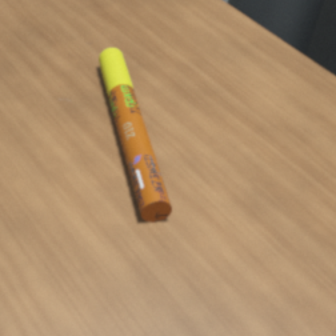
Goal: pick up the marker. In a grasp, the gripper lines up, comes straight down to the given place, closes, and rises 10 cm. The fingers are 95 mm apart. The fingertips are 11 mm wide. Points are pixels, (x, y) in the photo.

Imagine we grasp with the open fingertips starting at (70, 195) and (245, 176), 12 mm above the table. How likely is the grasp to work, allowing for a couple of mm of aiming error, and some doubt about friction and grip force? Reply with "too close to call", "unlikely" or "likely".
too close to call
